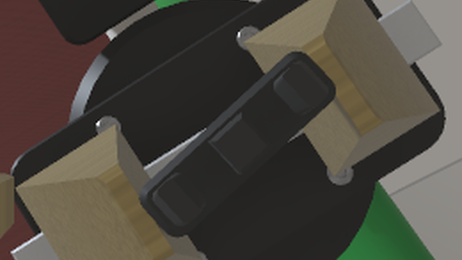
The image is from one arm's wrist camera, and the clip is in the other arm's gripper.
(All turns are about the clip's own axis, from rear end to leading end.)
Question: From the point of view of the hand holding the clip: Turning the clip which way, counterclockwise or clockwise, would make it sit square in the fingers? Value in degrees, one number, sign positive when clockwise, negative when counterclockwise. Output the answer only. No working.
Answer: -10

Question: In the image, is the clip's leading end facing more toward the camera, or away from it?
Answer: toward

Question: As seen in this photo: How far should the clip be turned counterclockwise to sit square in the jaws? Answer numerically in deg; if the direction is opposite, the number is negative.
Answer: -10
